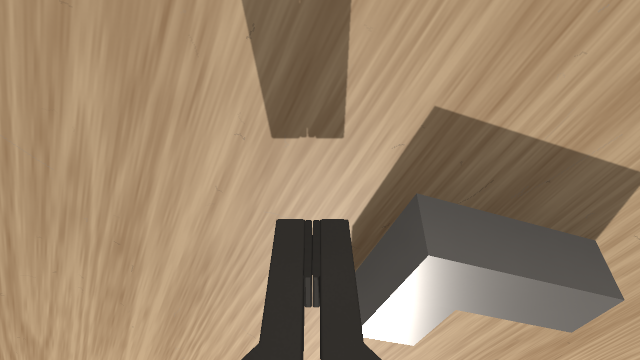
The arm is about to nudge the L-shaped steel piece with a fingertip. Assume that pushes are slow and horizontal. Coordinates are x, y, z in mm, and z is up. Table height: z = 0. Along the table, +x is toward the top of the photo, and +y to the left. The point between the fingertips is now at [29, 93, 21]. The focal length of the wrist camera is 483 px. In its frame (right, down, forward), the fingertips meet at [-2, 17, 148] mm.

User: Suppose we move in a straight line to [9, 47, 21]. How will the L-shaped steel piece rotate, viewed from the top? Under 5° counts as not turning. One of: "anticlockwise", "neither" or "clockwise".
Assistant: clockwise

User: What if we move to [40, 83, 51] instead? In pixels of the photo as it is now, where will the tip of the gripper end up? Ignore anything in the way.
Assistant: [352, 308]

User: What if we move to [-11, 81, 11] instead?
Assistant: [346, 279]

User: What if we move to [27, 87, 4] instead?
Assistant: [333, 198]

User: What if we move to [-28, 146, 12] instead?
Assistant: [185, 303]
